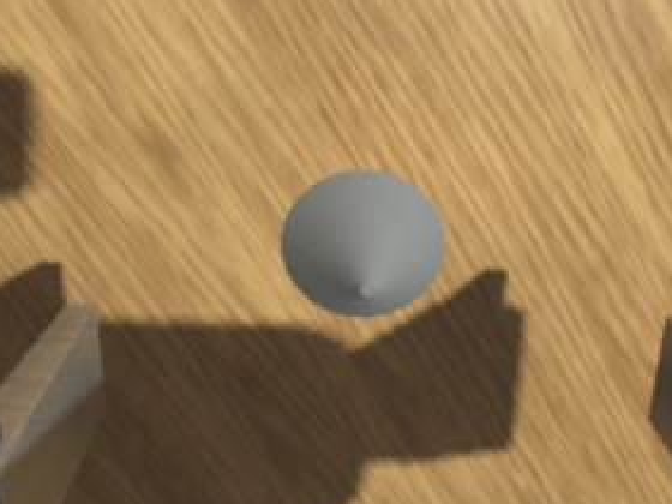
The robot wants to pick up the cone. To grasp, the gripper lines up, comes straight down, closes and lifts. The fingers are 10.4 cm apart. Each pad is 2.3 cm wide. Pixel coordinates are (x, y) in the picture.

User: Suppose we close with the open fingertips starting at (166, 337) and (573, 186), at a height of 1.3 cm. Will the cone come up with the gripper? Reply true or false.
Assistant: false
